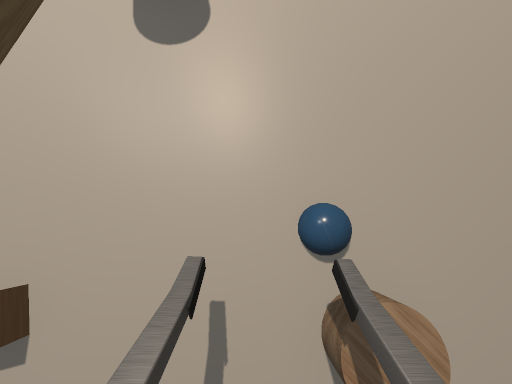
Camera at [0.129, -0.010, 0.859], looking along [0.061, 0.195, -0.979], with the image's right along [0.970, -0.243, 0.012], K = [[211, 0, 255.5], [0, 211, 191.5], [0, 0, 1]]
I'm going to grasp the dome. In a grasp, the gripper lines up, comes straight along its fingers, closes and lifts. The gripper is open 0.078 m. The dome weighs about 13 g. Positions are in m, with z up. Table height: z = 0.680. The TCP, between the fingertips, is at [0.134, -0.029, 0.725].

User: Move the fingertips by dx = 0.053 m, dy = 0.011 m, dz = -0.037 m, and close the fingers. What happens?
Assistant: It's held firmly, and lifts cleanly.
